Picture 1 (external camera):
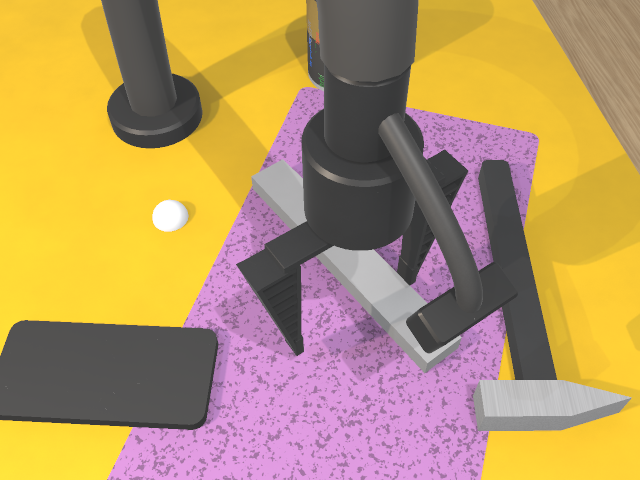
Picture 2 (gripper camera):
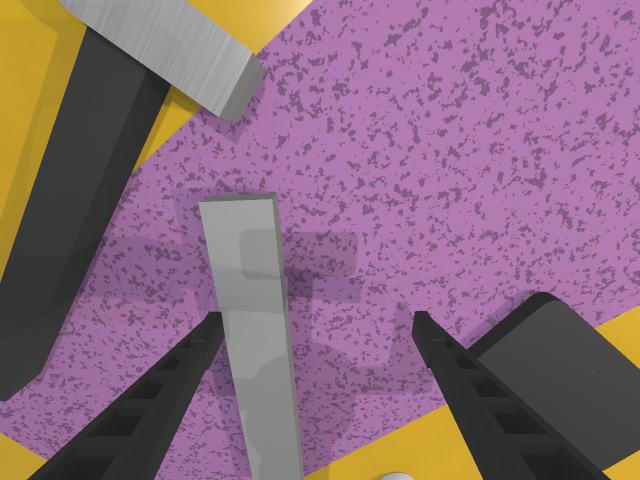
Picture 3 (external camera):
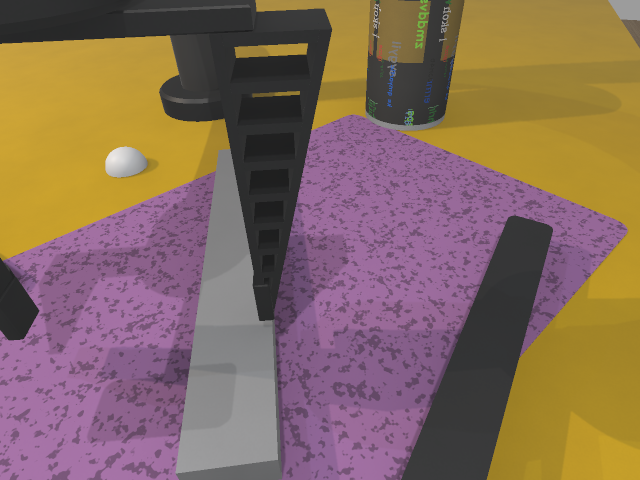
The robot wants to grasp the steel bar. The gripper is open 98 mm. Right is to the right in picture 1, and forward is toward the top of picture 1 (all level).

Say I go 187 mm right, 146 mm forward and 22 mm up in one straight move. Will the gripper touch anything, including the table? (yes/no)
no
